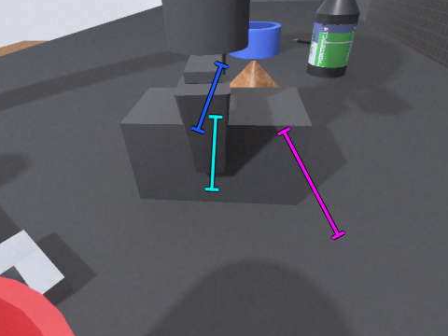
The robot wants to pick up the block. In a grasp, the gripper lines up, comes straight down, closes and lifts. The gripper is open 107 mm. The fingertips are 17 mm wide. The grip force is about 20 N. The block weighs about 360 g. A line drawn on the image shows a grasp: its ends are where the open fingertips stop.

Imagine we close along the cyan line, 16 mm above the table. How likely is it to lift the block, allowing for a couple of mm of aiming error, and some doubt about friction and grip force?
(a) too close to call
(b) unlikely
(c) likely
c
